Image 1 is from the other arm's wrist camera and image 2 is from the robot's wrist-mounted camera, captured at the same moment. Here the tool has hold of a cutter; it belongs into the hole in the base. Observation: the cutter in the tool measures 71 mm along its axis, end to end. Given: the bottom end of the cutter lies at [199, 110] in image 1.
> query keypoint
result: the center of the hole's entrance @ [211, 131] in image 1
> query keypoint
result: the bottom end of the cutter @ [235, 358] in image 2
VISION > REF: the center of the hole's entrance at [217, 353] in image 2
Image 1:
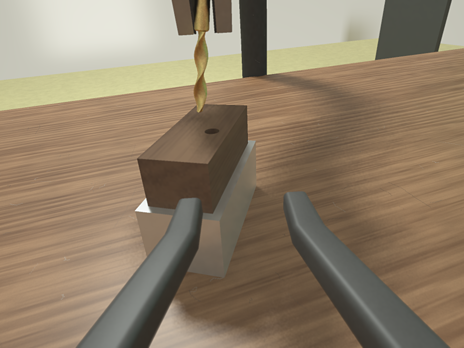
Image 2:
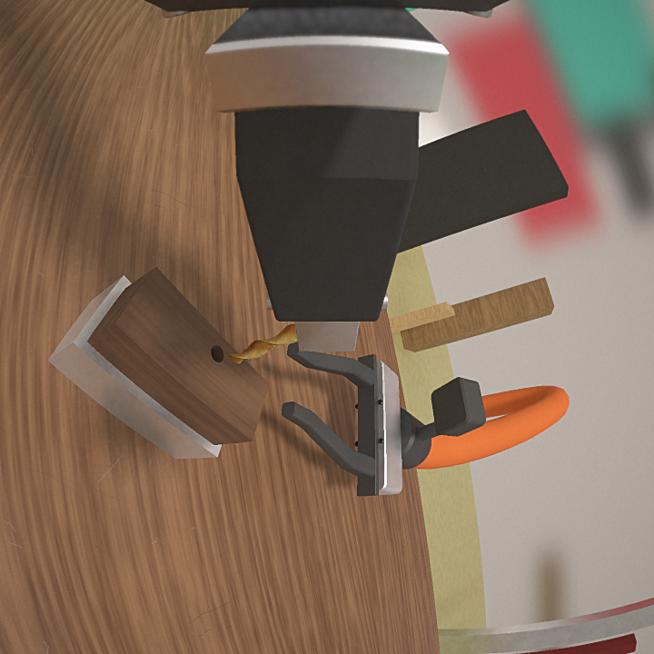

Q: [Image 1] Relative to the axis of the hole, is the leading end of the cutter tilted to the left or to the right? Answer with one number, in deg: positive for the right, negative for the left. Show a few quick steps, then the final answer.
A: Leading end at [199, 110]
50 mm back along its center line: [202, 4]
If it were straight, that would be at [188, 4]
The difference has a component of 13.6 px to the right
At about 2.18 px/mm, that's 13.6 / 2.18 = 6.2 mm
Its rear end leans asin(6.2 / 50) = 7° that way, so its leading end points to the left
Answer: -7
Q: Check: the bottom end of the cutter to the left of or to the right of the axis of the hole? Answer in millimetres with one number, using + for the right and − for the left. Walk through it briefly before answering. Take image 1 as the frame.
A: Leading end at [199, 110], hole at [211, 131]
Gap along the axis ≈ 12.5 mm
Pushed straight in, it lands at [202, 131]
Its miss has a component of 9.8 px to the left
Scale that way ≈ 1.78 px/mm
Offset = 9.8 / 1.78 = 5.5 mm
Answer: -5.5
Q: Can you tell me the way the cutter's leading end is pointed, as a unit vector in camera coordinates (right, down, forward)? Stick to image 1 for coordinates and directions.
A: [-0.07, 0.87, 0.50]
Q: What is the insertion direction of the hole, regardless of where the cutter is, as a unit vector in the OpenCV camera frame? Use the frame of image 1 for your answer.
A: [0.05, 0.86, 0.50]
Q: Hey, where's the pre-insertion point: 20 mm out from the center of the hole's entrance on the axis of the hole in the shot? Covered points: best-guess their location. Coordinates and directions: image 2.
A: [248, 343]
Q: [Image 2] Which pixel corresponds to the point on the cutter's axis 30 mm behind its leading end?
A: [288, 334]
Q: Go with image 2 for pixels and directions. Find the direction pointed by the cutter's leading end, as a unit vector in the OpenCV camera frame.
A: [-0.84, 0.37, 0.39]
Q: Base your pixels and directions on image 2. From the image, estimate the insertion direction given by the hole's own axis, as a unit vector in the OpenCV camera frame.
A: [-0.85, 0.26, 0.45]
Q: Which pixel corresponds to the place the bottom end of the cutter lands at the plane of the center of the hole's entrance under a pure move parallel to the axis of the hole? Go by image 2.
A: [216, 364]
